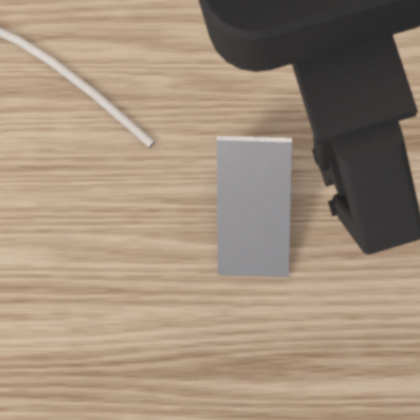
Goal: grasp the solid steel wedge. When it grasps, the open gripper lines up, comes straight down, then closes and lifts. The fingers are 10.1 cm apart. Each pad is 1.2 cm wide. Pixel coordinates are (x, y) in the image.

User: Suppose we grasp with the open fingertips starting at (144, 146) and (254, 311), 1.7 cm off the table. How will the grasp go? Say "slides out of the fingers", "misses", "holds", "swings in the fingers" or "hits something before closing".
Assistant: misses
